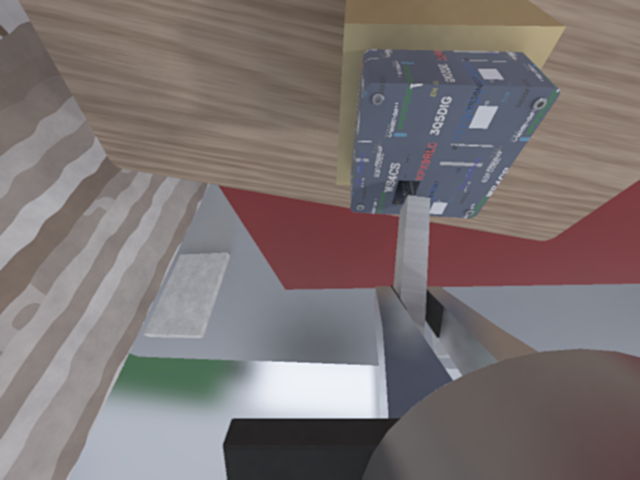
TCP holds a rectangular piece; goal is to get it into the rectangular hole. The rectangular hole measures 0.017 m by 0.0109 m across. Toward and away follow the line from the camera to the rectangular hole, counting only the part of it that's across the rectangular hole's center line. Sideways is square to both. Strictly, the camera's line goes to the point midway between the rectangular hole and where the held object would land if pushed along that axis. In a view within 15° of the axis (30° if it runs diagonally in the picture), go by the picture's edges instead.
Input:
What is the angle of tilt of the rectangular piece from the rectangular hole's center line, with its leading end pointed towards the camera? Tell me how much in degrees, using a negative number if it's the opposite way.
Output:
+14

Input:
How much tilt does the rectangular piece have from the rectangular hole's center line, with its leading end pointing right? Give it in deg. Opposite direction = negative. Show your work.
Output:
Leading end at (414, 204)
50 mm back along its center line: (407, 305)
If it were straight, that would be at (431, 297)
The difference has a component of 25.3 px left
At about 2.55 px/mm, that's 25.3 / 2.55 = 9.9 mm
Its rear end leans asin(9.9 / 50) = 11° that way, so its leading end points right
Final answer: +11
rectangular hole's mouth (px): (405, 193)
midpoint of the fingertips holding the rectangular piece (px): (405, 298)
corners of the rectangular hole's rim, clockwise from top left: (398, 180), (420, 181), (411, 205), (391, 204)
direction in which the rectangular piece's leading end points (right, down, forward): [0.17, -0.93, 0.33]
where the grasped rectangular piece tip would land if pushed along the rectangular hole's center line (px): (412, 192)
